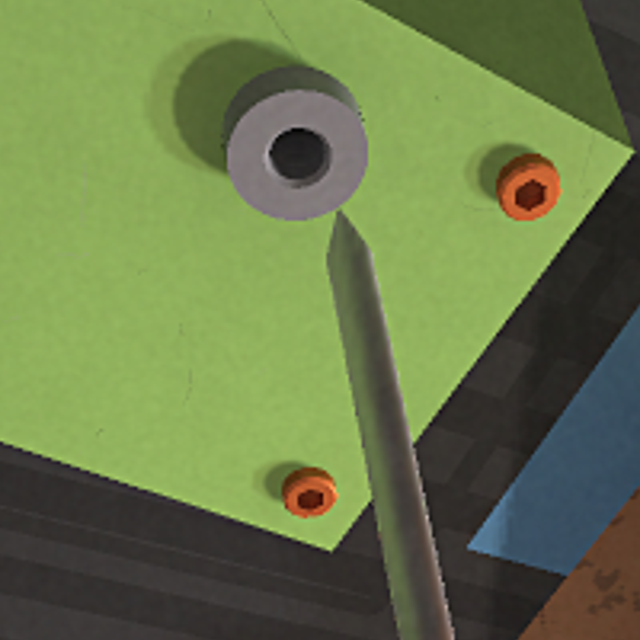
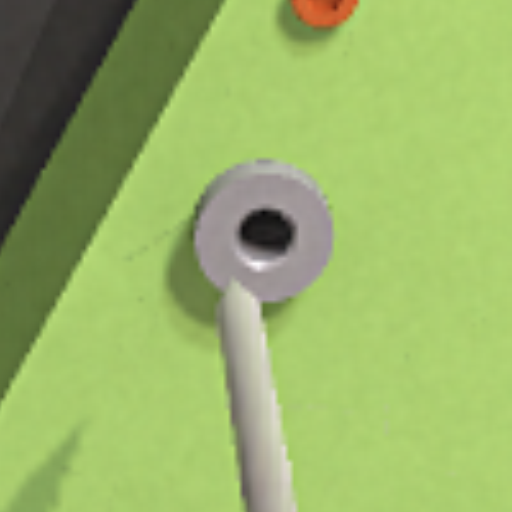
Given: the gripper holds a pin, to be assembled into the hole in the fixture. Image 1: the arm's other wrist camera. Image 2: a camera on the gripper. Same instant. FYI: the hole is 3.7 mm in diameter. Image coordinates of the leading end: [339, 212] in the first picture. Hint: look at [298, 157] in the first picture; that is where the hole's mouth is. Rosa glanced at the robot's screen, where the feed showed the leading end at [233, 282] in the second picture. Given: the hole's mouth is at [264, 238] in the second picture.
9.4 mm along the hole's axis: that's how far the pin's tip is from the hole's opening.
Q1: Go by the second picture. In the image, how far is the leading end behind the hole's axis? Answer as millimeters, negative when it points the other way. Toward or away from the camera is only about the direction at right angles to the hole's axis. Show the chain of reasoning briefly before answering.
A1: The second picture: leading end at [233, 282], hole at [264, 238]
The first picture: leading end at [339, 212], hole at [298, 157]
Let g be the gap along the axis, d the offset away from the second picture's camera, and s the offset to the right in the second picture
s ≈ -2.6 mm
In the second picture it looks 2.2 mm out along the axis: 0.41 g + 0.91 d + 0.02 s = 2.2
In the first picture it looks 3.5 mm out along the axis: 0.59 g - 0.02 d + 0.81 s = 3.5
Solving: g = 9.4 mm, d = -1.8 mm
Answer: -1.8
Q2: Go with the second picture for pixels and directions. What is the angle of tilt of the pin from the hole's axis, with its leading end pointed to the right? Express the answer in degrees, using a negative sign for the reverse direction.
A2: 1
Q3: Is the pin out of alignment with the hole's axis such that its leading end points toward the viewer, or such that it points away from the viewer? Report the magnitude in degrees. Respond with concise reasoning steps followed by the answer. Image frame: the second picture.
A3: Leading end at [233, 282]
20 mm back along its center line: [258, 434]
If it were straight, that would be at [260, 428]
The difference has a component of 6.2 px away from the viewer
At about 15.84 px/mm, that's 6.2 / 15.84 = 0.4 mm
Its back end leans asin(0.4 / 20) = 1° that way, so its leading end points toward the viewer
Answer: 1° toward
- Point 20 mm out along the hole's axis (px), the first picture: [345, 370]
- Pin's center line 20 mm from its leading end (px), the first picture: [386, 442]
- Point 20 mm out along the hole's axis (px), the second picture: [294, 370]
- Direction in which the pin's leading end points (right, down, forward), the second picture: [-0.11, -0.32, 0.94]
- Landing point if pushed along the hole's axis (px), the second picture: [222, 223]
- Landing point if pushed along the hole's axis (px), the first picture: [317, 116]
